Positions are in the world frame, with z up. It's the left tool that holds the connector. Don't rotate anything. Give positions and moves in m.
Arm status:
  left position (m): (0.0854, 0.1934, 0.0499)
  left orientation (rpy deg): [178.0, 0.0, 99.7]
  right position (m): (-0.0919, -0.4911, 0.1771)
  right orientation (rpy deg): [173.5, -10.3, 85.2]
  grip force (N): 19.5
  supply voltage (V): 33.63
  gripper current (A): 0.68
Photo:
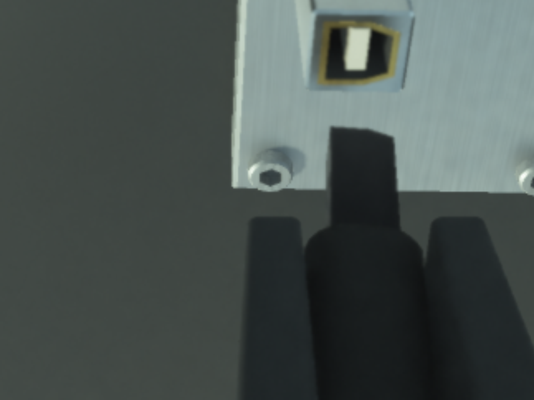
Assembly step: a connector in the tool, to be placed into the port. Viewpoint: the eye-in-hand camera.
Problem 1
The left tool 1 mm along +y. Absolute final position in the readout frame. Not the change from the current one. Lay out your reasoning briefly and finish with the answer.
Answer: Now at (0.0854, 0.1934, 0.0499)
Move by (0.0000, 0.0010, 0.0000)
x: 0.0854 + 0.0000 = 0.0854
y: 0.1934 + 0.0010 = 0.1944
z: 0.0499 + 0.0000 = 0.0499
Answer: (0.0854, 0.1944, 0.0499)
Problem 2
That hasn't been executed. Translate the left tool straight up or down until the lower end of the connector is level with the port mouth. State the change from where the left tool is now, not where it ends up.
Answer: (0.0000, 0.0000, -0.0070)
